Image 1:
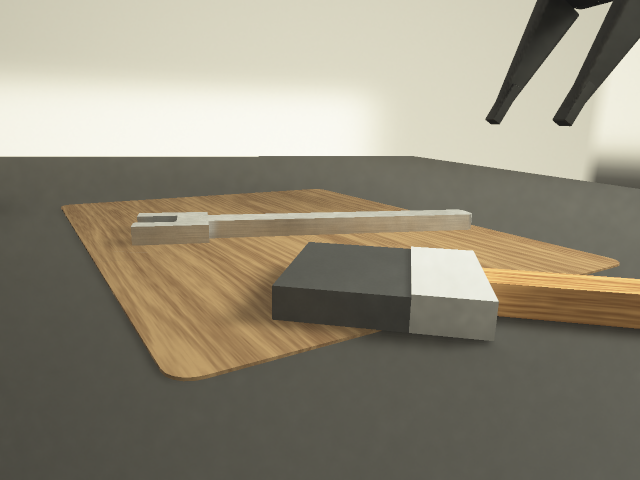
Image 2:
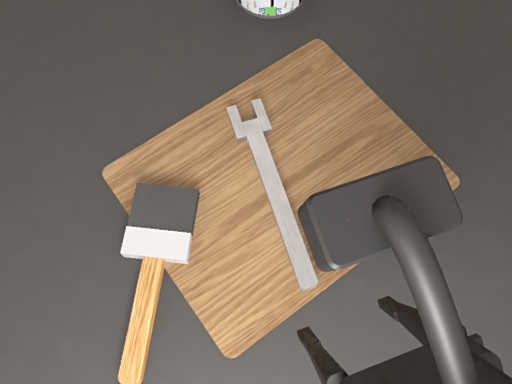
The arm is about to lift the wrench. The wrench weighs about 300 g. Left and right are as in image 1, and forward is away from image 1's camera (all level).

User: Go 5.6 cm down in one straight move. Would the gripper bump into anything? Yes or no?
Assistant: No
